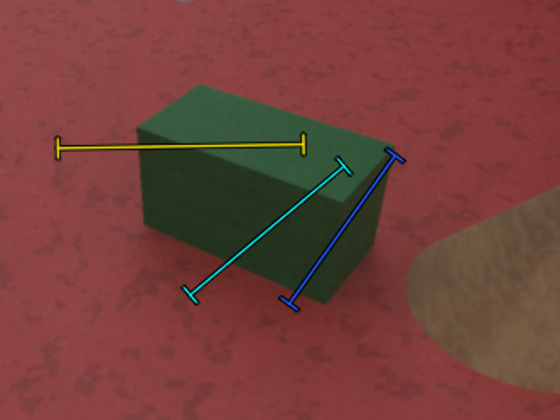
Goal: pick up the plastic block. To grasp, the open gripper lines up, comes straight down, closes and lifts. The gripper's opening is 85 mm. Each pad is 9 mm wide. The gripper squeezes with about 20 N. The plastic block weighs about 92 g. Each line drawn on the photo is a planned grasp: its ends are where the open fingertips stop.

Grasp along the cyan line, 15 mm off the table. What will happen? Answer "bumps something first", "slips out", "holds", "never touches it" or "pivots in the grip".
holds
